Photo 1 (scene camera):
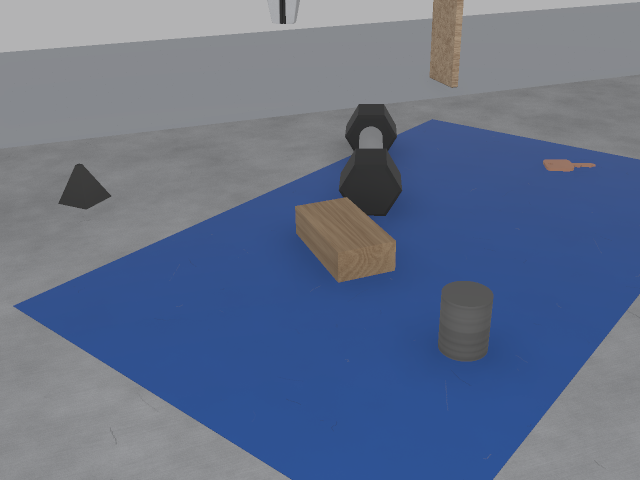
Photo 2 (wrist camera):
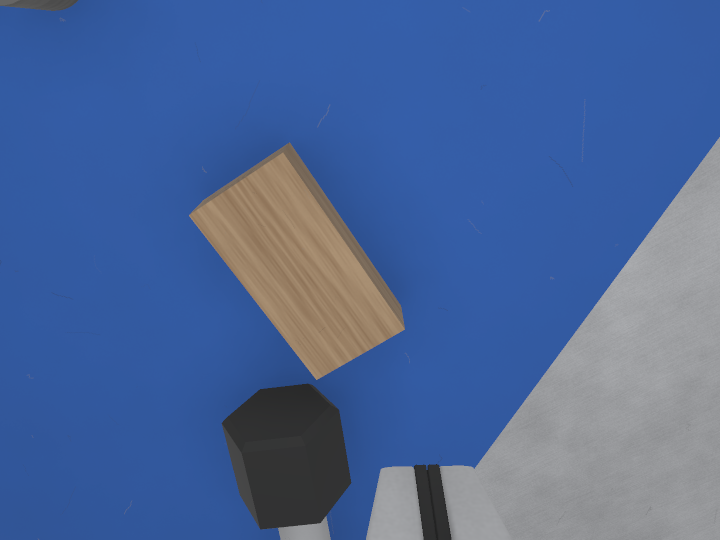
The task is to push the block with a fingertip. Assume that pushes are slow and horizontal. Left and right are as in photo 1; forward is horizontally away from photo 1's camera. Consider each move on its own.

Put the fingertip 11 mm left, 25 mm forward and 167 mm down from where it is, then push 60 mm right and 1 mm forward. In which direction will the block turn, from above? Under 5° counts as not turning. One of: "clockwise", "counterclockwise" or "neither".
clockwise

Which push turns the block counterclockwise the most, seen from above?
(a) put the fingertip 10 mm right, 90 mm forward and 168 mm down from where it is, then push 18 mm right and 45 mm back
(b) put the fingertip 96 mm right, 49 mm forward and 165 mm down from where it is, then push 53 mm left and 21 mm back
(b)

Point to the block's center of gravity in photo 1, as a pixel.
(342, 236)

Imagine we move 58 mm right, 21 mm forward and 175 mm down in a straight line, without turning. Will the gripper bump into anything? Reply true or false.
true

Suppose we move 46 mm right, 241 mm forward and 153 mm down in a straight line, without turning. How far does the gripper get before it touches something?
About 276 mm
